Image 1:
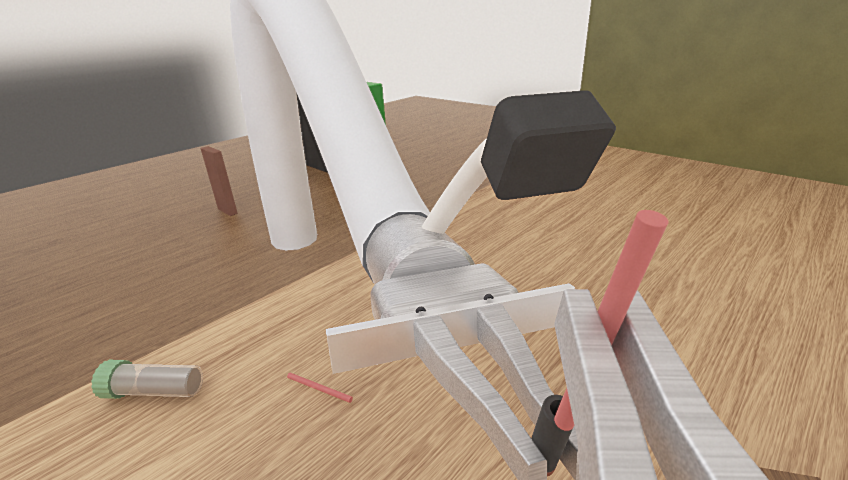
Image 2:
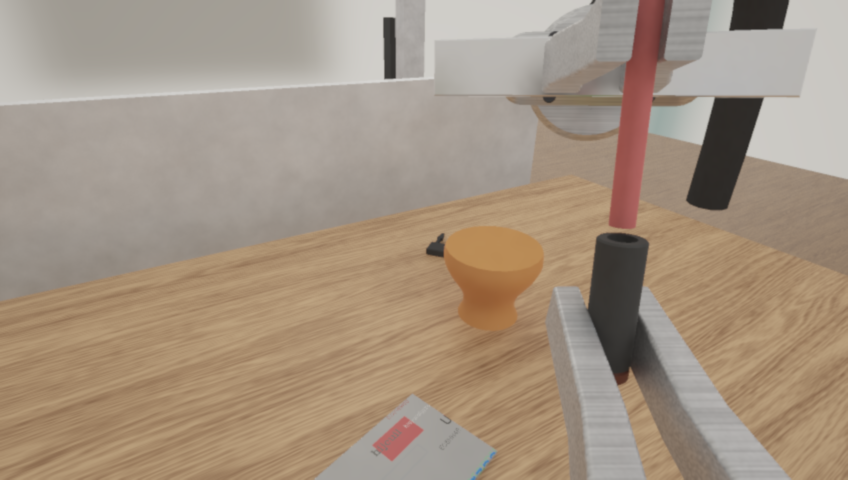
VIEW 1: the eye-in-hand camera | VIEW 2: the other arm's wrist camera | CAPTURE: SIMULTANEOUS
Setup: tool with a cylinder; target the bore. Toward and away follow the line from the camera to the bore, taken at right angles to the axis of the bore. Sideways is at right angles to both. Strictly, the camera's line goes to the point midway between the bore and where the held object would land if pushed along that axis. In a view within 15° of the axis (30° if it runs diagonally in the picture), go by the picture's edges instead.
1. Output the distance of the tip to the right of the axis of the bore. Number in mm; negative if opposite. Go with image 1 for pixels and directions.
2.0

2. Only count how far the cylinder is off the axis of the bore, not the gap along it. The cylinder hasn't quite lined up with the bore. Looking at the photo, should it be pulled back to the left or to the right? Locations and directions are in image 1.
It should be pulled back to the left.

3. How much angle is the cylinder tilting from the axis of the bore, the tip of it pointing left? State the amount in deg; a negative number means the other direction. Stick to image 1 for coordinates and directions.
1

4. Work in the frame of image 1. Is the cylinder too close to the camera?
Yes.

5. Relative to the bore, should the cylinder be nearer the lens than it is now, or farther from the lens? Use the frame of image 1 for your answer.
Farther
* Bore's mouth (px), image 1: (560,409)
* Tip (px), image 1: (564,421)
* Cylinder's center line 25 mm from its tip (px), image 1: (589,363)
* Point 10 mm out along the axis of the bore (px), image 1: (568,388)
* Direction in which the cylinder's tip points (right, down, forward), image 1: [-0.04, 0.79, 0.61]
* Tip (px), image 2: (621,225)
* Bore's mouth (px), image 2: (622,238)
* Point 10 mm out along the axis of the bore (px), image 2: (629,187)
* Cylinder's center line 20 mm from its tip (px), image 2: (634,123)
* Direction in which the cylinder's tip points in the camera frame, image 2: [0.01, 0.96, 0.29]
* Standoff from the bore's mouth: 1.5 mm
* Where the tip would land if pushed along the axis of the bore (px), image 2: (620,232)
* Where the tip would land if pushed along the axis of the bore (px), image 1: (563,424)
